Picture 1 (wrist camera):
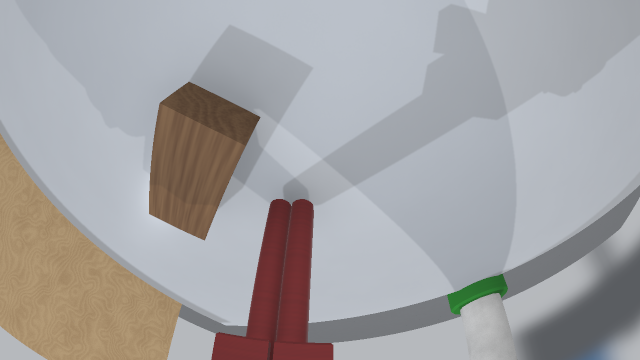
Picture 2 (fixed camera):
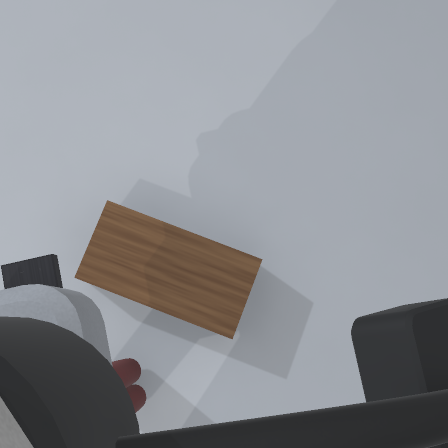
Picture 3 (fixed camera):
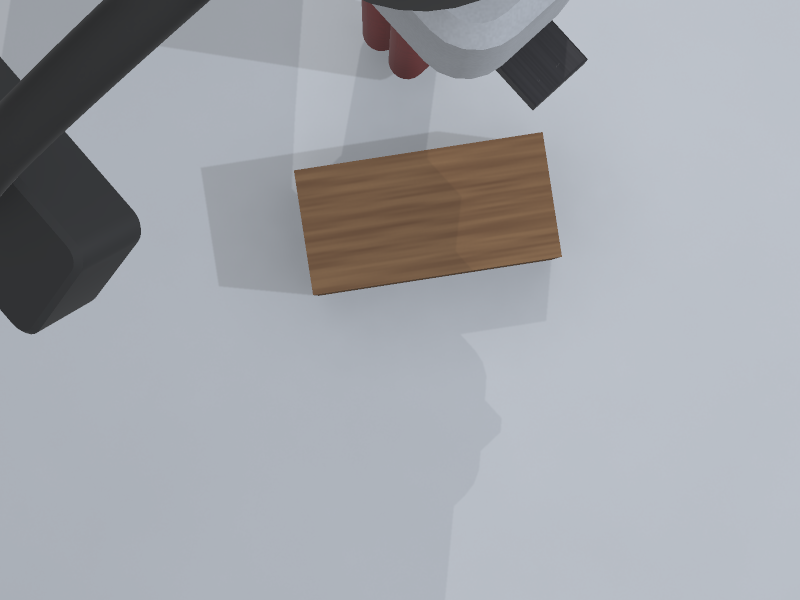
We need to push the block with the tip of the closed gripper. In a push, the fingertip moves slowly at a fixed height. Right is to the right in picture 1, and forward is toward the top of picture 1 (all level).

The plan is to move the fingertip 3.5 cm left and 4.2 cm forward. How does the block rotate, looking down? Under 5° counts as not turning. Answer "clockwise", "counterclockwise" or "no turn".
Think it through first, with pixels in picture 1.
The push goes from (292, 207) to (220, 150).
In picture 1, it goes mostly left.
The center of mass is at (193, 171). Projected to the push's height, it's at (198, 163).
The push's line passes above the center of mass.
Pushing left, above the center of mass, turns it counterclockwise.
Answer: counterclockwise

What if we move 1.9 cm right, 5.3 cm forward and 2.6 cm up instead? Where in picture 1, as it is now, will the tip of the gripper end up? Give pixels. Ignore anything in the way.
(324, 162)
